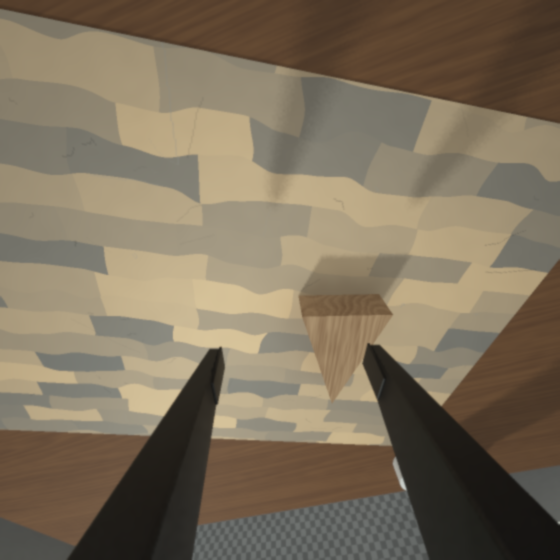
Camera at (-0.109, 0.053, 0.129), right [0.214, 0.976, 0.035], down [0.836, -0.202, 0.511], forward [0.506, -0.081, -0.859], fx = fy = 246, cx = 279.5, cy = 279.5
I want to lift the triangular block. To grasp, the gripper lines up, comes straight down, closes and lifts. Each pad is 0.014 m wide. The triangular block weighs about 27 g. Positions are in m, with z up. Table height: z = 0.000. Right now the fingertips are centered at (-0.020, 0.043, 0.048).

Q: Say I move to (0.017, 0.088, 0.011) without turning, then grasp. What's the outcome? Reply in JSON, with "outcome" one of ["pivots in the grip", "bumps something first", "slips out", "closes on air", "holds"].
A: {"outcome": "bumps something first"}

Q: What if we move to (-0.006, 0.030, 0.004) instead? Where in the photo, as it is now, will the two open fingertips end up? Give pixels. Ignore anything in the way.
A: (222, 321) and (323, 319)

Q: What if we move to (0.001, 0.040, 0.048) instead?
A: (230, 386) and (359, 382)

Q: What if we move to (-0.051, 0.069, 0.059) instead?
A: (261, 307) and (443, 303)

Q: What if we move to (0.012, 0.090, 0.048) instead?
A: (332, 382) and (457, 379)

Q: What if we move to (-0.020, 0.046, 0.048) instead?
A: (228, 356) and (369, 352)

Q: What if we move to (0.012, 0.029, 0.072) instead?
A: (207, 450) and (352, 445)

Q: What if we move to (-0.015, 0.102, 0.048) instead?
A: (350, 341) and (492, 338)

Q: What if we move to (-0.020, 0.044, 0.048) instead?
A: (225, 356) and (366, 353)
